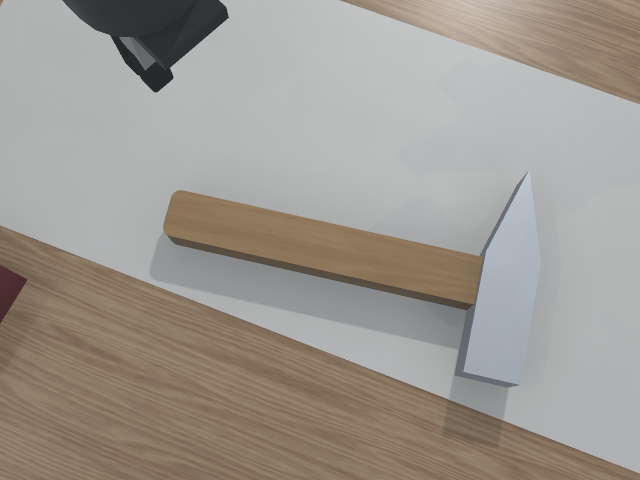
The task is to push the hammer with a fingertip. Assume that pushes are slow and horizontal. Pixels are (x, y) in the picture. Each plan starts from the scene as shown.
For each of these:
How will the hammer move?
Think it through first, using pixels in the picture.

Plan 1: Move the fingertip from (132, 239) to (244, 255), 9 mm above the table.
Center of mass: (484, 291)
Looking along the push, its line passes 2 mm left of the center of mass.
That leaves almost no lever to turn it.
Answer: It slides along with almost no turn.

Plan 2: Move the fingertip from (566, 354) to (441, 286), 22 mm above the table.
Center of mass: (484, 291)
Looking along the push, its line passes 11 mm left of the center of mass.
Pushing on the left turns it clockwise.
Answer: It slides, and turns clockwise by about 45° (seen from above).
